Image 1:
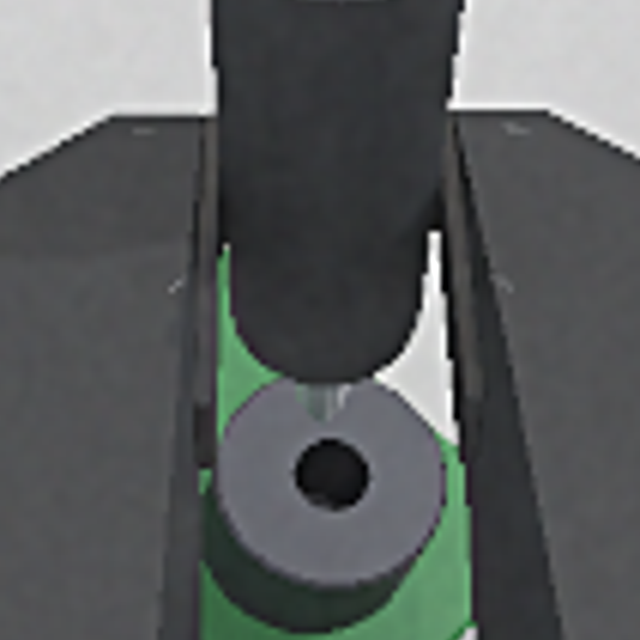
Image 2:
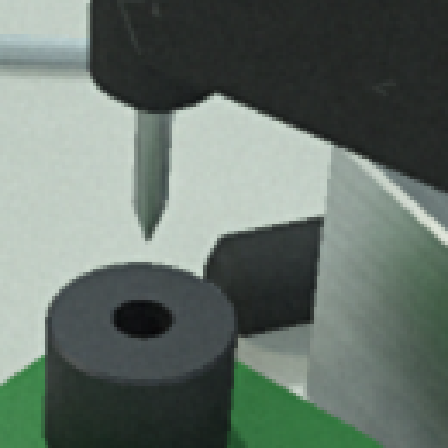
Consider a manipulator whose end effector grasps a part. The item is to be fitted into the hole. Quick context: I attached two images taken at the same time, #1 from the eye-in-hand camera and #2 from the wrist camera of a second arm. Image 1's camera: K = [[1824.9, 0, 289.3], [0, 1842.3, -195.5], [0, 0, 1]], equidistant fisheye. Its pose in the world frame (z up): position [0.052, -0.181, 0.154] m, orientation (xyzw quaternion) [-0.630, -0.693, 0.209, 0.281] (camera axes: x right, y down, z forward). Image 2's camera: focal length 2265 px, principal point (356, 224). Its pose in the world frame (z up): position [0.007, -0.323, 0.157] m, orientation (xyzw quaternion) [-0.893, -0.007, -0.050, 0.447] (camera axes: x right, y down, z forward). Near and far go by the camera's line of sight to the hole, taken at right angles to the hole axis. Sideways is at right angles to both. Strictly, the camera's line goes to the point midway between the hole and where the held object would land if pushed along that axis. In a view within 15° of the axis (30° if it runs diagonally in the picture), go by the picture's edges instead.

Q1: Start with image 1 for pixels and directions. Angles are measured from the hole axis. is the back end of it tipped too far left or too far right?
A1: left
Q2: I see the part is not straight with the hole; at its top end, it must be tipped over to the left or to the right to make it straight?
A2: It must be tipped to the right.
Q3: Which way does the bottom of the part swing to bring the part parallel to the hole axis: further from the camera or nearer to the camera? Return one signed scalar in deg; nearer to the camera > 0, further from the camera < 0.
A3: +3
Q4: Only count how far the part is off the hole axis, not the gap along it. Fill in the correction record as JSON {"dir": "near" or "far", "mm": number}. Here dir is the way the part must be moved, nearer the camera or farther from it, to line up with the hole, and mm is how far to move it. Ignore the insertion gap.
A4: {"dir": "far", "mm": 1}
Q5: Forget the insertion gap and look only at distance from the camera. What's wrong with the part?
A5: Too close to the camera.
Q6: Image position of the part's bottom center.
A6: (321, 421)
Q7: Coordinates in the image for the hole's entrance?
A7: (332, 474)
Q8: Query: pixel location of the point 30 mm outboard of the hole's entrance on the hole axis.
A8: (406, 304)
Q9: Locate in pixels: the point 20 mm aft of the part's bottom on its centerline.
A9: (325, 296)
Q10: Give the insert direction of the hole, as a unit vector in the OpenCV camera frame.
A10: [-0.13, 0.64, 0.75]
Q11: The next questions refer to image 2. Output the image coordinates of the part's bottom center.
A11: (147, 240)
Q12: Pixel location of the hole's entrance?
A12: (142, 318)
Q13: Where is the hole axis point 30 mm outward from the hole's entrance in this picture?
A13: (156, 37)
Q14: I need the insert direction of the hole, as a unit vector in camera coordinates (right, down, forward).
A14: [-0.10, 0.80, 0.60]
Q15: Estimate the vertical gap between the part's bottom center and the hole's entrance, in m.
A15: 0.011
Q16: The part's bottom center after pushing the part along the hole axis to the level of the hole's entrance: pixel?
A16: (142, 335)
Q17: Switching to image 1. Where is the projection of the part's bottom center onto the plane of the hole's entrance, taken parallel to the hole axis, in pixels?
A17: (300, 473)
